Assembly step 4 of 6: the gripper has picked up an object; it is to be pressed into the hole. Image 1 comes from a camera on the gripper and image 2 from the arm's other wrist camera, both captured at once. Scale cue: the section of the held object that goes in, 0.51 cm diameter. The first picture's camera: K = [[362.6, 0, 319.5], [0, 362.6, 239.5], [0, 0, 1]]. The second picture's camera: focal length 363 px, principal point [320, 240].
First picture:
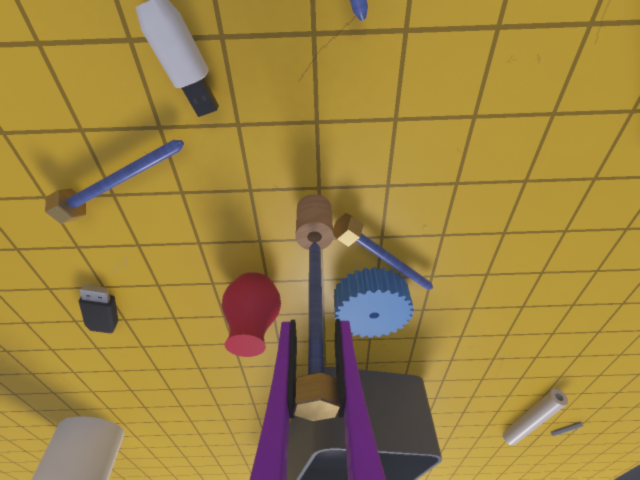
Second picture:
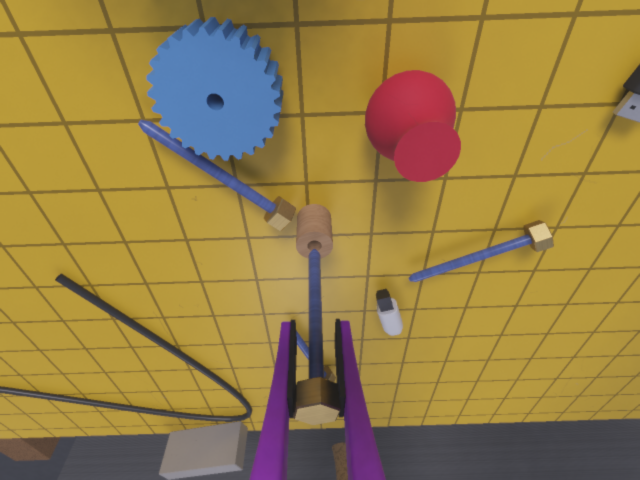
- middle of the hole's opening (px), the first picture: [314, 237]
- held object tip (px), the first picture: [314, 243]
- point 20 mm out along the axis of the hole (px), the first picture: [314, 269]
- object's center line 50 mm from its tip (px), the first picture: [315, 343]
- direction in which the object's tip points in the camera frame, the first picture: [-0.02, -0.67, 0.74]
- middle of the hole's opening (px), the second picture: [314, 246]
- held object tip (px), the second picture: [314, 250]
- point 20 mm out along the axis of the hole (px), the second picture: [314, 278]
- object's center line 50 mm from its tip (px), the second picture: [315, 348]
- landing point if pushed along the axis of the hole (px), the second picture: [314, 244]
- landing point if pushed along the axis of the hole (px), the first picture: [314, 238]

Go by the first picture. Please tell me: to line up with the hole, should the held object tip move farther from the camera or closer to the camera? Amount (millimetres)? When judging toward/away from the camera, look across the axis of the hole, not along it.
closer, 0.7 mm

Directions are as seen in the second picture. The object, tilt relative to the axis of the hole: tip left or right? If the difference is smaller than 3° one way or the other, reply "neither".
neither
